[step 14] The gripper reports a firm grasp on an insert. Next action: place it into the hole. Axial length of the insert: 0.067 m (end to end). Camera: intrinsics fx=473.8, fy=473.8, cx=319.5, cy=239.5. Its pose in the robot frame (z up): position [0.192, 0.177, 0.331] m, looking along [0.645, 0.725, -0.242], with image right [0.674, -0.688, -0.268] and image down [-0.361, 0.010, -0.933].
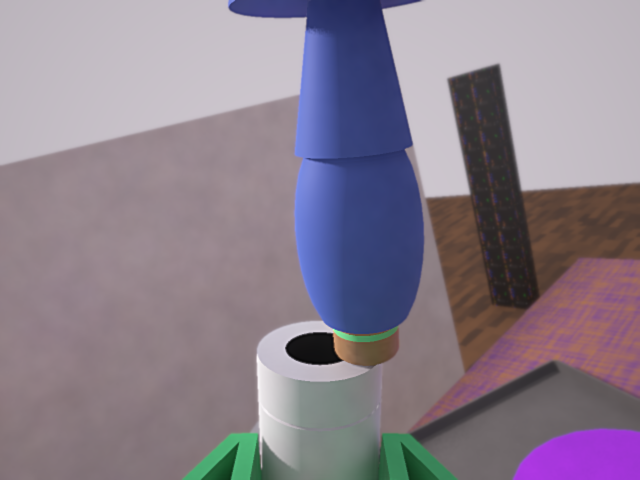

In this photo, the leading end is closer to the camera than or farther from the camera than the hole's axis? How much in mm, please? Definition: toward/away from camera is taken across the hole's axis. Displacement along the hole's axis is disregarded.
1.1 mm closer
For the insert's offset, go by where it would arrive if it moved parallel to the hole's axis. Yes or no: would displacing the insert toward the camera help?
No
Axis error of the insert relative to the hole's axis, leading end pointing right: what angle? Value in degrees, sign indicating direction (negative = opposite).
5
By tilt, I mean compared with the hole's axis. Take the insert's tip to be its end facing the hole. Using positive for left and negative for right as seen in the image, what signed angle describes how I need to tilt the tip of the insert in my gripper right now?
5°
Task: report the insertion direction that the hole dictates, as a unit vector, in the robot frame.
[-0.18, 0.20, -0.96]
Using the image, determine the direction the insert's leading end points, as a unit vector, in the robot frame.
[-0.08, 0.17, -0.98]
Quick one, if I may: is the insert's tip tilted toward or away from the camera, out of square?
Away
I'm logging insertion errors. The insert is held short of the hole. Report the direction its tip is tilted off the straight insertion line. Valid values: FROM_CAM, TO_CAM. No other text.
FROM_CAM
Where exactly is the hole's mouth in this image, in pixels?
[320, 347]
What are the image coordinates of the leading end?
[367, 348]
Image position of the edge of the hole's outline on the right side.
[354, 348]
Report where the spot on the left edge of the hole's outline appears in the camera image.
[285, 346]
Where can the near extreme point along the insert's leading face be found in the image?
[368, 365]
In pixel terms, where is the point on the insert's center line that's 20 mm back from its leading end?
[357, 202]
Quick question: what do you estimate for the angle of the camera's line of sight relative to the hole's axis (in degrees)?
62
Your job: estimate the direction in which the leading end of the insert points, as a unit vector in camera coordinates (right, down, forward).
[0.09, 0.95, 0.31]
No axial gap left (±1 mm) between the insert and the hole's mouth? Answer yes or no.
Yes
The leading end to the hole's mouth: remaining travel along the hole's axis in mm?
0.6 mm
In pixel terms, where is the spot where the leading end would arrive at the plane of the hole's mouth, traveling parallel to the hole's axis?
[366, 352]
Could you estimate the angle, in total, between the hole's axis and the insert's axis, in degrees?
6
